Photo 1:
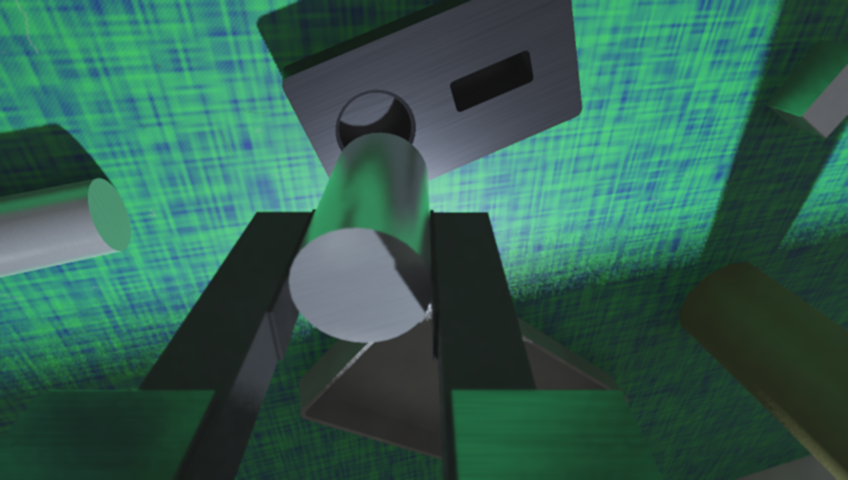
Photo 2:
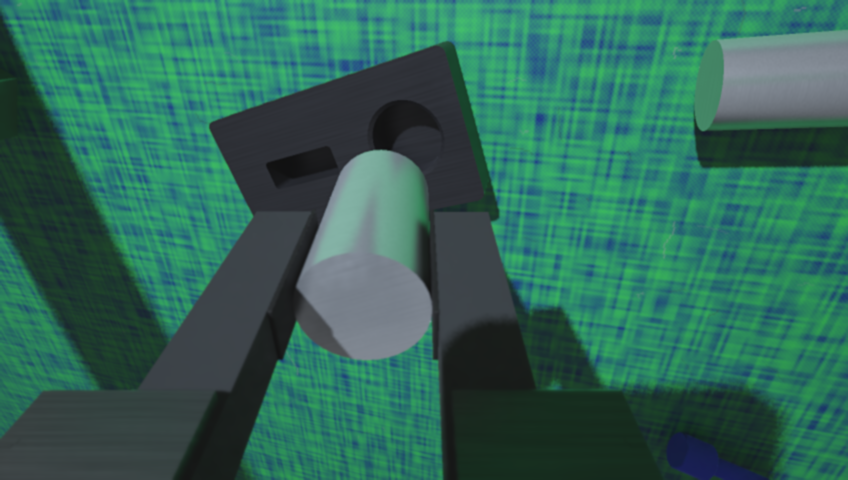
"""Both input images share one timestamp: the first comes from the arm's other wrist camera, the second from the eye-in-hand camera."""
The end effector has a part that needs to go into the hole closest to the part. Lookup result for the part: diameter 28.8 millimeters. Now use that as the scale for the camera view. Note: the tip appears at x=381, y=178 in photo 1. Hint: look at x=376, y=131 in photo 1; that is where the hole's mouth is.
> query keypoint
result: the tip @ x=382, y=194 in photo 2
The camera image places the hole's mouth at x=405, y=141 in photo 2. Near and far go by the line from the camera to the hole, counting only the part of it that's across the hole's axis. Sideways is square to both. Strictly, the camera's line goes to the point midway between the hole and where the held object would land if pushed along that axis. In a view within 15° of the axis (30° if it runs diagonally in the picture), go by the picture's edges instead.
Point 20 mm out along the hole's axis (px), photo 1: x=386, y=150
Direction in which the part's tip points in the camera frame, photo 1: [-0.01, -0.52, 0.85]
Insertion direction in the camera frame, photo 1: [-0.26, -0.54, 0.80]
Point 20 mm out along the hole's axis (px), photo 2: x=389, y=156
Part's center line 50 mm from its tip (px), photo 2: x=365, y=293
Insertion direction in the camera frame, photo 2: [0.25, -0.47, 0.85]
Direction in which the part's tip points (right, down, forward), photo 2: [-0.01, -0.52, 0.85]
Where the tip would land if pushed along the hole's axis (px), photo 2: x=421, y=149
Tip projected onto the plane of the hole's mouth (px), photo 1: x=358, y=126
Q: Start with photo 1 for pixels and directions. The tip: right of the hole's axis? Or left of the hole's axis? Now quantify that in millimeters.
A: Left, 5 mm
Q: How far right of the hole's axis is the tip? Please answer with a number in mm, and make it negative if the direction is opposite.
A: -5
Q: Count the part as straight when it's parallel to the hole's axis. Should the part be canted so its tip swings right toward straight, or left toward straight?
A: Left
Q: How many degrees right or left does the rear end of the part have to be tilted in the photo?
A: 13° right.
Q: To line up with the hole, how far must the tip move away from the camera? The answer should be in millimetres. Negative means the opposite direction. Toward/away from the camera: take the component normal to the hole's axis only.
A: +5
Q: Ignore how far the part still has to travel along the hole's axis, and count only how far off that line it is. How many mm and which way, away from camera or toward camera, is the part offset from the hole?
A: 5 mm toward the camera.
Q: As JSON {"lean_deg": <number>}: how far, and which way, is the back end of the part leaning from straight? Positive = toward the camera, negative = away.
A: {"lean_deg": 8}
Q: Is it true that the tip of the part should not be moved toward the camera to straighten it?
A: No
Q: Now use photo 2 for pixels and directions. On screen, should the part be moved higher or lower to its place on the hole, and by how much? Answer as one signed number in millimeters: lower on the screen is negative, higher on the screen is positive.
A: +3 mm
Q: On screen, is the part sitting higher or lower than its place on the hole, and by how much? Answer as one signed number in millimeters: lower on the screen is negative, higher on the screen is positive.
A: -3 mm
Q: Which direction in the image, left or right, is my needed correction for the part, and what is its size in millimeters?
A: Left, 7 mm
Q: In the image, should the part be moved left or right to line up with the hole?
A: Left
